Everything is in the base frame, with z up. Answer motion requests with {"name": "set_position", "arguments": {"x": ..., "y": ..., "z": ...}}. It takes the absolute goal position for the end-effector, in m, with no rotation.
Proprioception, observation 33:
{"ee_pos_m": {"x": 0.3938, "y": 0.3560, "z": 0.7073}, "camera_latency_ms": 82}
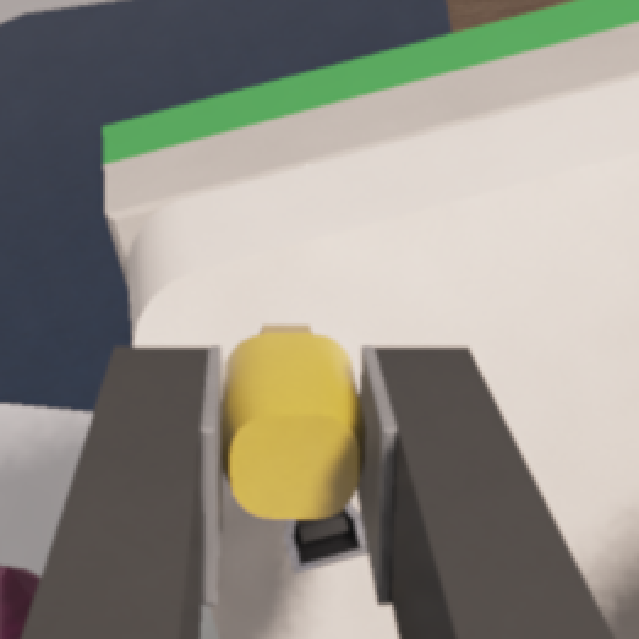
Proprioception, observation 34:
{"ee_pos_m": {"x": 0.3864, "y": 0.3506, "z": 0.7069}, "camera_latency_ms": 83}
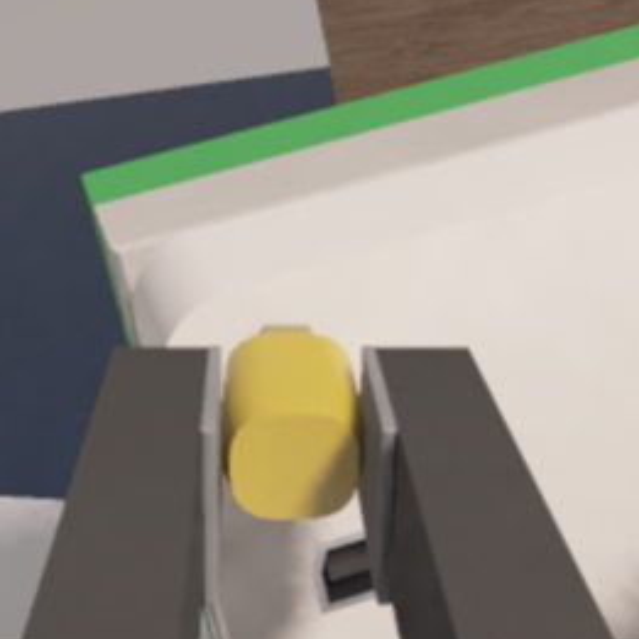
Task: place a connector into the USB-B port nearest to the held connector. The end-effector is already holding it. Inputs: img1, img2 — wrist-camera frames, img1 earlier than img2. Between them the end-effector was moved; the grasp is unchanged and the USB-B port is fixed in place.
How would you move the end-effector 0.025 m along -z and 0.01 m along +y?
{"name": "set_position", "arguments": {"x": 0.3864, "y": 0.3606, "z": 0.6819}}
